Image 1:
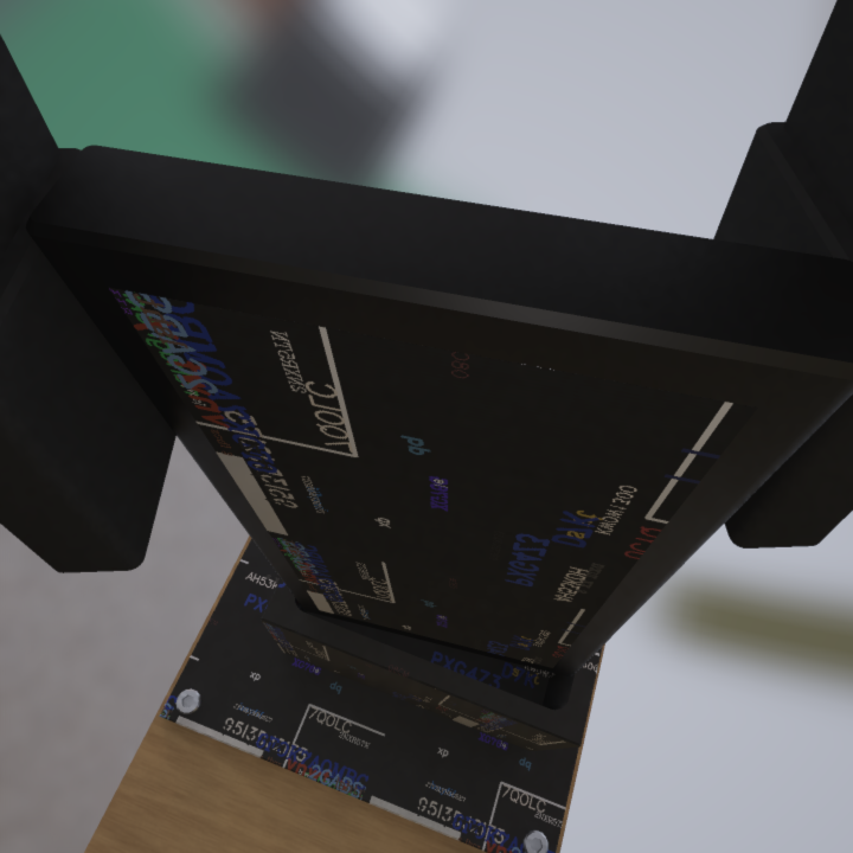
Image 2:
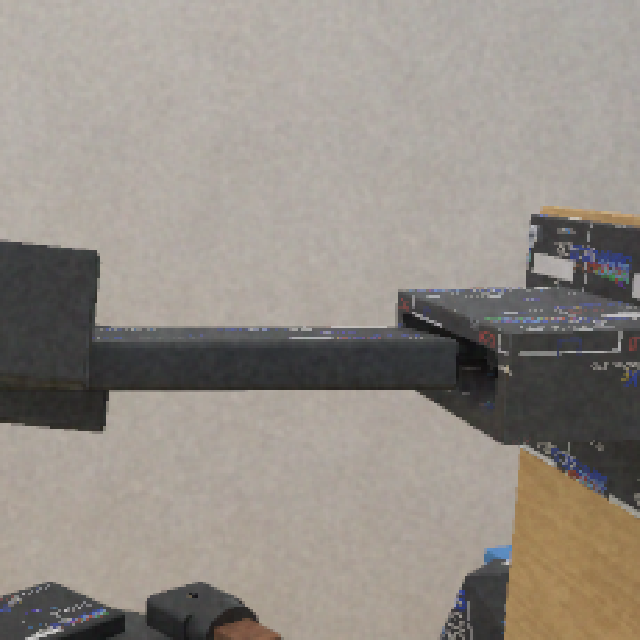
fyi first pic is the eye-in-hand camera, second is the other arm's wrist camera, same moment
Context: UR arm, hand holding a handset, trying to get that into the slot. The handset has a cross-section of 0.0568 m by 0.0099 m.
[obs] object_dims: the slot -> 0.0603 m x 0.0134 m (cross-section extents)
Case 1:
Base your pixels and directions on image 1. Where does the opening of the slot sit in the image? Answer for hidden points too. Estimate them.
[435, 628]
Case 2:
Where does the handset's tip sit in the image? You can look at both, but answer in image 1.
[439, 619]
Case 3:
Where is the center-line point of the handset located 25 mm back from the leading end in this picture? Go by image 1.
[438, 583]
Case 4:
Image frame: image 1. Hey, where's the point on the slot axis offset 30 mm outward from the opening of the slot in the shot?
[453, 594]
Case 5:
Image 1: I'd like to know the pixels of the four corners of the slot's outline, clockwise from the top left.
[316, 548], [580, 649], [565, 714], [289, 606]
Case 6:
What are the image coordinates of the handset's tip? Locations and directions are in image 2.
[427, 354]
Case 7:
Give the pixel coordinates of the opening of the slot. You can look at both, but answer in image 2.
[443, 359]
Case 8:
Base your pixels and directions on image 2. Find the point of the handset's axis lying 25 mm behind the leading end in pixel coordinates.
[316, 355]
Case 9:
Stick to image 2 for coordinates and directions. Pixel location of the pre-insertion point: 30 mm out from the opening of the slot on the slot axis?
[313, 362]
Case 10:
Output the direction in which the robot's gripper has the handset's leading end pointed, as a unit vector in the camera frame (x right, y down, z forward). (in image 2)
[1.00, -0.01, 0.03]
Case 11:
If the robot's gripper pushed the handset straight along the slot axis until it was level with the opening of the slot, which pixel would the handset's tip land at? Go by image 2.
[443, 354]
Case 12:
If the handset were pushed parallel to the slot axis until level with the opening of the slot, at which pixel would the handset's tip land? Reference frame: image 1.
[437, 623]
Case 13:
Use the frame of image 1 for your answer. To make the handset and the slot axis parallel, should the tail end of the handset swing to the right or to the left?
Right
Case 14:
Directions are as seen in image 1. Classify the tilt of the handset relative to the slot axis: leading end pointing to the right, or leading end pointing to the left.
Right
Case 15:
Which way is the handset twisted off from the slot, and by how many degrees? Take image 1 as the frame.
Counterclockwise, 6°
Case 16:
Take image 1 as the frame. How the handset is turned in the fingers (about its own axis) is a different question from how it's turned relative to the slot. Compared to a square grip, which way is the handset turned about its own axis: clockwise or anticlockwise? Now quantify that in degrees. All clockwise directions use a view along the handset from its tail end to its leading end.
16 deg clockwise
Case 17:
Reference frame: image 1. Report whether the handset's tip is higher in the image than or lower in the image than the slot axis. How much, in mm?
1 mm higher
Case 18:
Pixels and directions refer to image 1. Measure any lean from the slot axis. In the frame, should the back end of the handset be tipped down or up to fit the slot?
down
